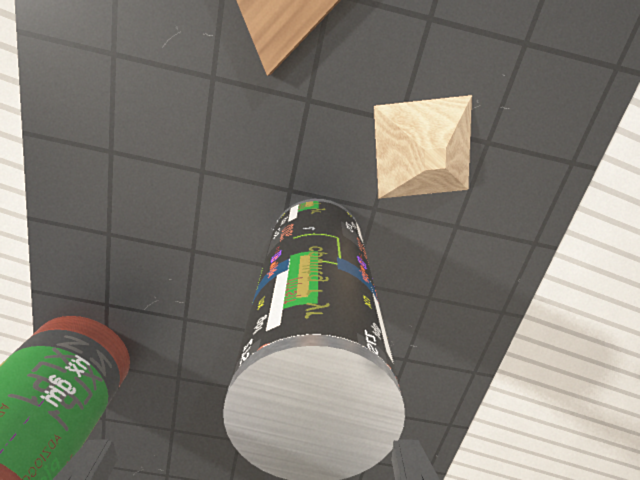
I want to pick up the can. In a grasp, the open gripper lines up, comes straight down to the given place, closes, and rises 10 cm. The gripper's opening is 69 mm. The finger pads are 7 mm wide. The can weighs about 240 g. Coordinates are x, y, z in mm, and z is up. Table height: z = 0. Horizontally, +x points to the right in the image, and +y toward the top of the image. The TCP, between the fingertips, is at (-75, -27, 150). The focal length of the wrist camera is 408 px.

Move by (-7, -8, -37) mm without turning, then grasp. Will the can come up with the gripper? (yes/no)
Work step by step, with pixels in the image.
Open fingertips: (149, 373) and (351, 373)
Their height above the table: 113 mm
Way in: a finger hits the can at (359, 430).
Answer: no
